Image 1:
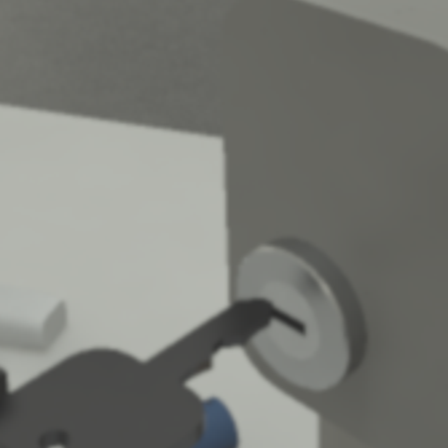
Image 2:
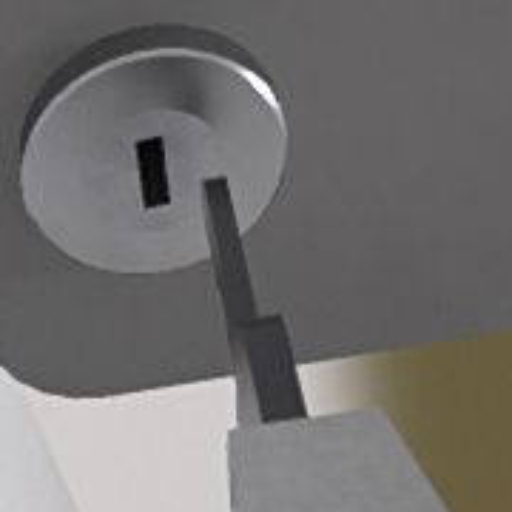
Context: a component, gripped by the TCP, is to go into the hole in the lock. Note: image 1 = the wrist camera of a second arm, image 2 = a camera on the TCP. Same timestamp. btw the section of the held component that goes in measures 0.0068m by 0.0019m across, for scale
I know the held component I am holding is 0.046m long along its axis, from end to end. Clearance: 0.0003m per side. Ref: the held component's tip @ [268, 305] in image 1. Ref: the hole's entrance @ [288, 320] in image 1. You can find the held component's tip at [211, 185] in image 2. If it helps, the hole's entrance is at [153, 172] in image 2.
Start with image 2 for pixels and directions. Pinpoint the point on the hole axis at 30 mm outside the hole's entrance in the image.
[192, 407]
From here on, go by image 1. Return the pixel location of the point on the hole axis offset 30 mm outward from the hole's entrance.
[133, 411]
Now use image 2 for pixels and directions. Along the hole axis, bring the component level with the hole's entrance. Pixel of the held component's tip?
[205, 159]
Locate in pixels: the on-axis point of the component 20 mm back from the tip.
[248, 357]
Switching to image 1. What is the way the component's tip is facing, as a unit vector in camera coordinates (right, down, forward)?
[0.64, -0.42, 0.64]
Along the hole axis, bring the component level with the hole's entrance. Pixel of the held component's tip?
[287, 294]
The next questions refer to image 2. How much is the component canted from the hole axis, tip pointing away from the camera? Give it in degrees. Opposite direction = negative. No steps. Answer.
-6
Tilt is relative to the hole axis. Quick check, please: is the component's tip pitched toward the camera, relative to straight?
Yes
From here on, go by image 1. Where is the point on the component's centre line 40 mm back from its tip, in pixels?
[63, 444]
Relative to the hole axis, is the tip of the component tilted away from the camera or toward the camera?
Away
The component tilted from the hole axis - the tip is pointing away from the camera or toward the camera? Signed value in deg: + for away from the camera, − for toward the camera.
5
